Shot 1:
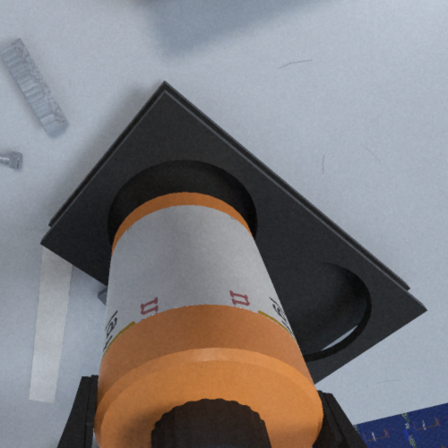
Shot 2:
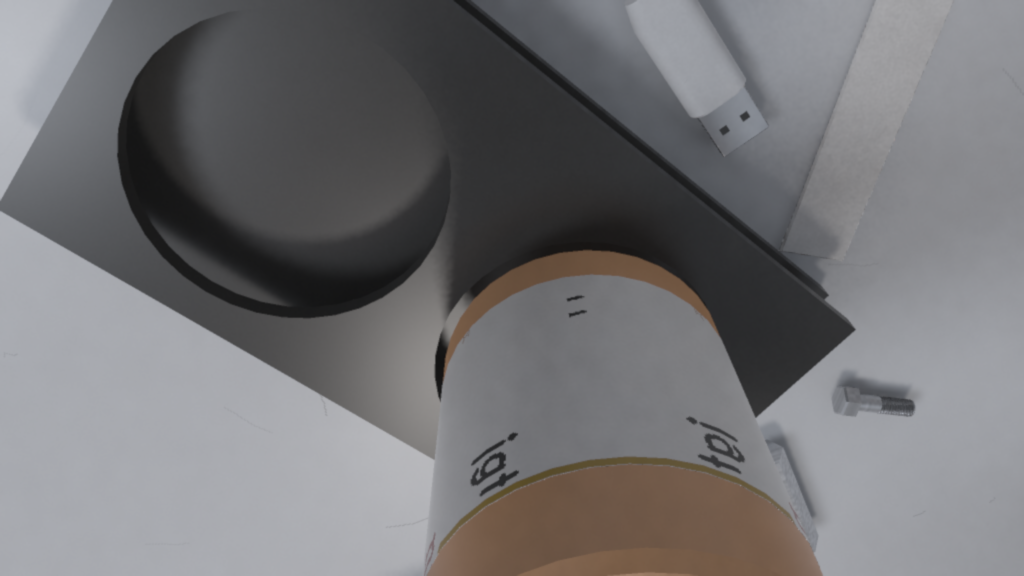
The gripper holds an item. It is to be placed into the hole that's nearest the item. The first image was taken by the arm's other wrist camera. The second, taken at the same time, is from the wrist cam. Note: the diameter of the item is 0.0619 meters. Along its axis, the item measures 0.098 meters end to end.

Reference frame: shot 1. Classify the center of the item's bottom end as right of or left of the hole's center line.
Left
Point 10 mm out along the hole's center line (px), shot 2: (581, 394)
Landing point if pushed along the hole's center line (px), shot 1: (181, 241)
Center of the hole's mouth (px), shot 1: (181, 229)
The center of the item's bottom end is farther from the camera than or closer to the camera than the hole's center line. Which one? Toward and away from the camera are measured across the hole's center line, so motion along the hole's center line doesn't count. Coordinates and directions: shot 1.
Farther
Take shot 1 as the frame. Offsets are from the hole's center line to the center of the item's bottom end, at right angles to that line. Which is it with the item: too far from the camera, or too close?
Too far from the camera, 6 mm.
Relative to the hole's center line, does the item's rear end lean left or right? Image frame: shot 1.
Right
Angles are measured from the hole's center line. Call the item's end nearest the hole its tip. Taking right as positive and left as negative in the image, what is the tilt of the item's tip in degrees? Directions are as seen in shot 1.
-2°
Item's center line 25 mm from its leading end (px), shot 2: (592, 440)
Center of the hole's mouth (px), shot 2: (576, 370)
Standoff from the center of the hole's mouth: 9 mm
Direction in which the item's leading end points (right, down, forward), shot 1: [0.00, -0.48, 0.88]
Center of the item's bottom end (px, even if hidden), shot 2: (582, 369)
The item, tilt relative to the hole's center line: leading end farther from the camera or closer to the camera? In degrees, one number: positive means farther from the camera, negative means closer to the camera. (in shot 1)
0
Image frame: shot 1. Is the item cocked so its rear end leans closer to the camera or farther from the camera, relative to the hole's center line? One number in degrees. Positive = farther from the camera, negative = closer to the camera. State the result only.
0
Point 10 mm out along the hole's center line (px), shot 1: (182, 241)
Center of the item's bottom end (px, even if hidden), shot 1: (182, 252)
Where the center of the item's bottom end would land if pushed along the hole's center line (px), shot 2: (577, 347)
